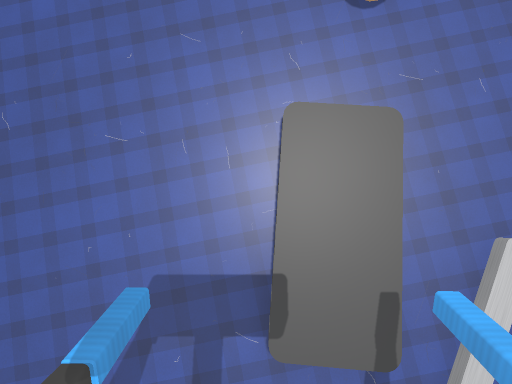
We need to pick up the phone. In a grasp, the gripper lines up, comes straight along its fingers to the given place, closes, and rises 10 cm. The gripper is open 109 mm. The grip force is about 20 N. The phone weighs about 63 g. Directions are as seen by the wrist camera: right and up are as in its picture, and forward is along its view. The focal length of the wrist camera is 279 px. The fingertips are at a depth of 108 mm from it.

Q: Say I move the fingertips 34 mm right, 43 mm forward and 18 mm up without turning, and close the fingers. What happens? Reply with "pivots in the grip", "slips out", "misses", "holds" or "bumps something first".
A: holds

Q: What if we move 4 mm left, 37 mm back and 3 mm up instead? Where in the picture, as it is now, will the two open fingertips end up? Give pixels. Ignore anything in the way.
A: (80, 340) and (509, 347)
